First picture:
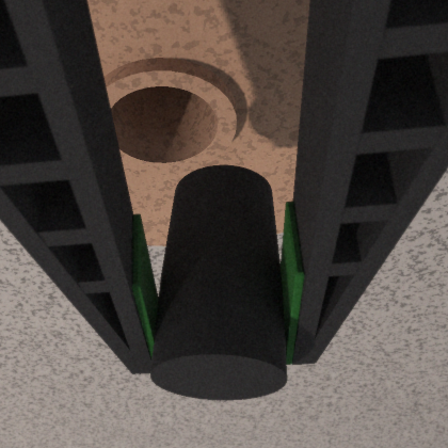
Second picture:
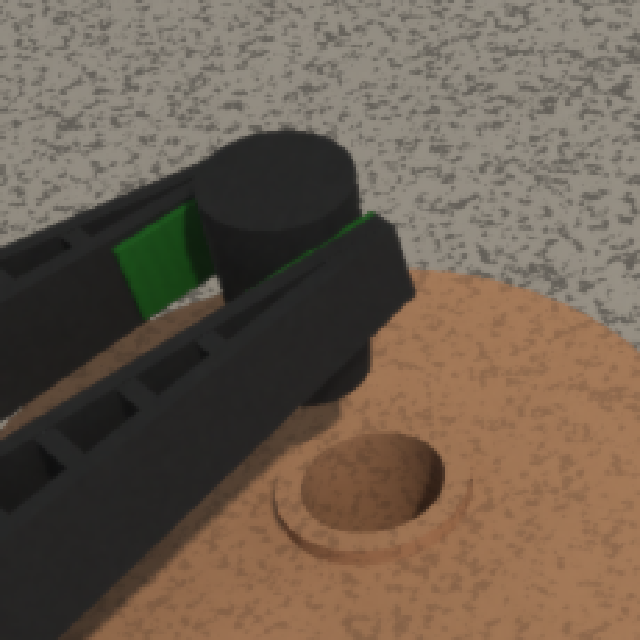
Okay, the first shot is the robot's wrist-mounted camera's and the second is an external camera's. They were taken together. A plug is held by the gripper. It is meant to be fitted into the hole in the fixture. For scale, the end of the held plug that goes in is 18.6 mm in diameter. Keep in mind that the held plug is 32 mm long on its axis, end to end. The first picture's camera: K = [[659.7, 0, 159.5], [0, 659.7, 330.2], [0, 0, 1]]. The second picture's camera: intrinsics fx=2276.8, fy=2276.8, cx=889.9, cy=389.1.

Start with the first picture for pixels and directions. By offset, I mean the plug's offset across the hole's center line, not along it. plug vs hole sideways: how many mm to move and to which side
10.3 mm, left

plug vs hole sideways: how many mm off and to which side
10.3 mm, right

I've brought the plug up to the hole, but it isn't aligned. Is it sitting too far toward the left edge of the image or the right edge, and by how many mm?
The right edge, 10.3 mm

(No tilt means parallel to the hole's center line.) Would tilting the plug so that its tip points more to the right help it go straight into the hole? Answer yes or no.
no

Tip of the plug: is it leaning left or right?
Right.

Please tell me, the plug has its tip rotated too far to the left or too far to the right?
Too far to the right.
